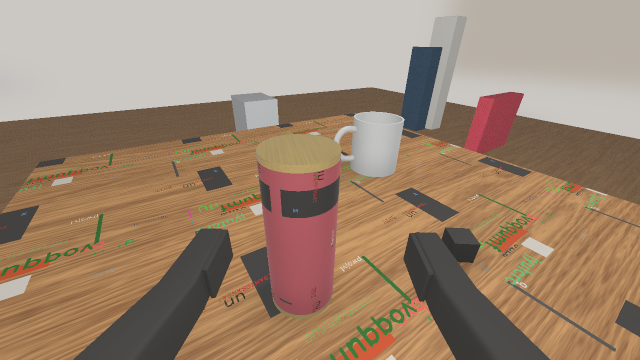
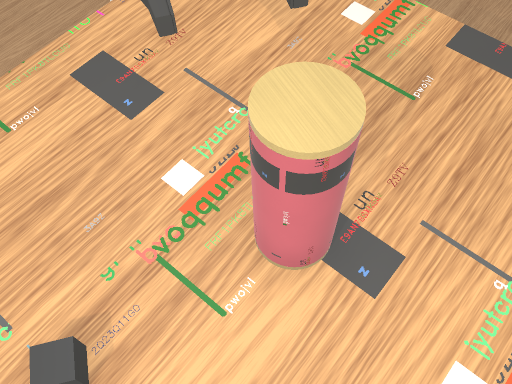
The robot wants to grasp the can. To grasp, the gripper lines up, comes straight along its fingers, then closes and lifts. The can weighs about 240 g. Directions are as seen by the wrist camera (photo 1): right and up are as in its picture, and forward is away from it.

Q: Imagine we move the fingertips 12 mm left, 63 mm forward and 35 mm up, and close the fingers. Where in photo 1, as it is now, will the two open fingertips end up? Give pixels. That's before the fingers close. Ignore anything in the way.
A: (247, 161) and (351, 163)

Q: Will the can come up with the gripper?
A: Yes.
